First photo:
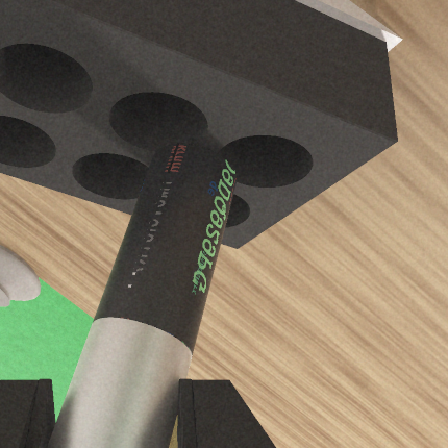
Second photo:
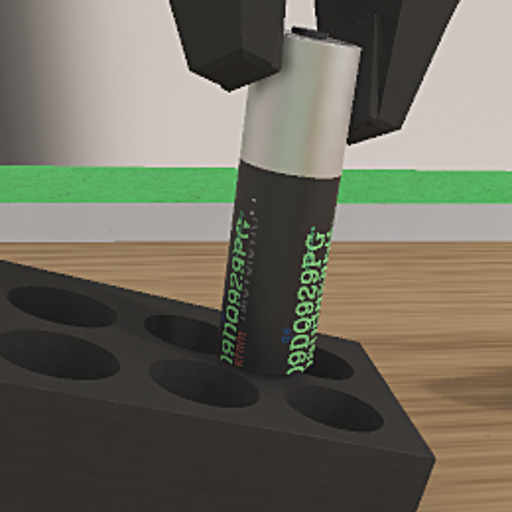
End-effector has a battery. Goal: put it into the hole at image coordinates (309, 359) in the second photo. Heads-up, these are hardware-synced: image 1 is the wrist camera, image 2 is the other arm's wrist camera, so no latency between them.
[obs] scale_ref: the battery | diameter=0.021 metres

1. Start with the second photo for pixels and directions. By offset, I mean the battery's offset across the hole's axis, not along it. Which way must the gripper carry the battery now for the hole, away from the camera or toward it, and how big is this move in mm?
Away from the camera, 13.2 mm.

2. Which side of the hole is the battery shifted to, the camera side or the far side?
The camera side, 13.2 mm.

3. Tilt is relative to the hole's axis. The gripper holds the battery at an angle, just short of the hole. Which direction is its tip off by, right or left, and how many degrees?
Right, 9 degrees

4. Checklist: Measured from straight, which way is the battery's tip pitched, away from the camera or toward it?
The tip is pitched 4° away from the camera.

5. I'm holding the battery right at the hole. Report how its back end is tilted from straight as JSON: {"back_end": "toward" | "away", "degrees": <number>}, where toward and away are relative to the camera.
{"back_end": "toward", "degrees": 4}

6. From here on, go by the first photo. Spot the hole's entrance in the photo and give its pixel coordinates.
(264, 163)

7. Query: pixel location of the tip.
(194, 170)

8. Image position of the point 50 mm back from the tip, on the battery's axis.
(131, 372)

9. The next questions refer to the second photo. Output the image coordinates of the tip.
(264, 357)

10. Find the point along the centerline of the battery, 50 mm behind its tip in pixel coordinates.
(295, 135)

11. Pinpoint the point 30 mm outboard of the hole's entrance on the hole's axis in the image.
(348, 243)

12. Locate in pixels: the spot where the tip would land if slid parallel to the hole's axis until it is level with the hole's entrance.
(262, 364)

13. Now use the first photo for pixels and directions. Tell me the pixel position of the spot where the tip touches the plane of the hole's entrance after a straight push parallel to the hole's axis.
(194, 164)

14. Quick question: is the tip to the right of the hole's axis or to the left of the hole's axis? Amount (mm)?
Left, 16.3 mm

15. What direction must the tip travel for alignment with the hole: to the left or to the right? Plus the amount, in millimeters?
Right, 16.3 mm
